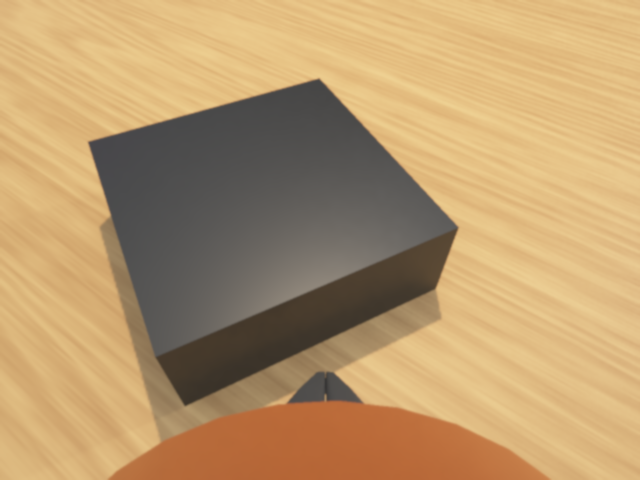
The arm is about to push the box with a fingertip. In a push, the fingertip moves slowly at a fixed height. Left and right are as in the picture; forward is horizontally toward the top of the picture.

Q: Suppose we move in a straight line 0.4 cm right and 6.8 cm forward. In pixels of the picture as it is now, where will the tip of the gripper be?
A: (333, 229)

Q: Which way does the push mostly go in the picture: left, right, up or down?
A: up

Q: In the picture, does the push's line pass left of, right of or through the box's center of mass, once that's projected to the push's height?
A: Right of it

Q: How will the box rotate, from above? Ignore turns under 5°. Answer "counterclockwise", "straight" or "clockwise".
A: counterclockwise
